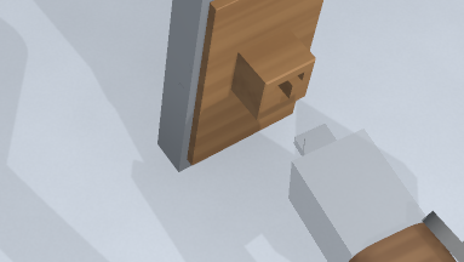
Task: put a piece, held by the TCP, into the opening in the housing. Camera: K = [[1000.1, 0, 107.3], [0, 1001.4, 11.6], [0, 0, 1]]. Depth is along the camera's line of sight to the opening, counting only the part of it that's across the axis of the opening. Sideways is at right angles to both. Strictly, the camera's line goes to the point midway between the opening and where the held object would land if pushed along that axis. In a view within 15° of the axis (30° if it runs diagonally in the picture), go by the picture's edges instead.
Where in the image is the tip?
(308, 138)
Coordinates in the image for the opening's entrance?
(287, 90)
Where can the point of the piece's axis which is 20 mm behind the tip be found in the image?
(357, 212)
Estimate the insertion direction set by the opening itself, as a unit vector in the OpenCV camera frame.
[-0.52, -0.65, 0.56]
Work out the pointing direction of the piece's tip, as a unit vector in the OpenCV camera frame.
[-0.40, -0.70, 0.59]
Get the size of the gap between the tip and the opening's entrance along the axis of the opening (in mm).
11.7
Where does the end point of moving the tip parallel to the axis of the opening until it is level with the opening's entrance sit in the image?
(276, 102)
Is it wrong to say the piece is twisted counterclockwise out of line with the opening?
No
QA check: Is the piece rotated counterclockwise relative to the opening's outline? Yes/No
Yes
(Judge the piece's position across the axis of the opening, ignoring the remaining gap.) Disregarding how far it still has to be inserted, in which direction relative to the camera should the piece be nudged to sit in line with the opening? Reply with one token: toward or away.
toward
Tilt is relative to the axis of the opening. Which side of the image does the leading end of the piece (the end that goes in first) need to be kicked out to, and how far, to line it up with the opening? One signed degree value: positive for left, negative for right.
7°
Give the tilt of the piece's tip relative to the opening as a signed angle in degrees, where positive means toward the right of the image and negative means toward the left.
+7°
